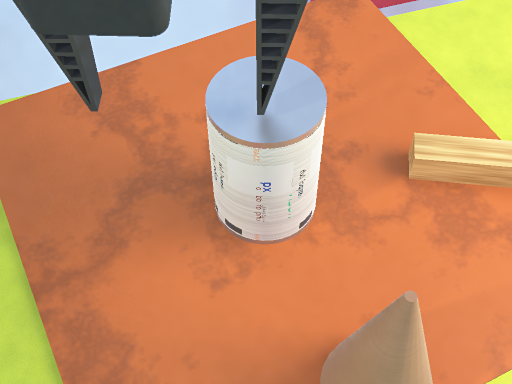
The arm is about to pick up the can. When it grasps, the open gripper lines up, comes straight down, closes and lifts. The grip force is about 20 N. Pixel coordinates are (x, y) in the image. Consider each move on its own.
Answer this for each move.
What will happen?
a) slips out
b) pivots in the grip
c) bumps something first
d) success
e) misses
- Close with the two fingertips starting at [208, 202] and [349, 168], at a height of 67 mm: a
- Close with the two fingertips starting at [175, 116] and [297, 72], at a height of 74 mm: a
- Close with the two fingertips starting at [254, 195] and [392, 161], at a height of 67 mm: c
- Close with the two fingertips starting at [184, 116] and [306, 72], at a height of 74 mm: a
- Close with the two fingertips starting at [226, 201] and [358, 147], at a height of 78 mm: a
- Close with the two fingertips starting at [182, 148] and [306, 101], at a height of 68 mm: d
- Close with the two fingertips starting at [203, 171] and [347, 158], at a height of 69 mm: d
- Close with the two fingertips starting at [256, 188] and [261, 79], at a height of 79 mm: d
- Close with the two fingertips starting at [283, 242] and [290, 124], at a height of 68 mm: c
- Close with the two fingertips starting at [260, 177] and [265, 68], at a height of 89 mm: d
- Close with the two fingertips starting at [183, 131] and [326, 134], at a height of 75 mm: d
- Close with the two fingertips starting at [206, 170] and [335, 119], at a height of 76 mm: d
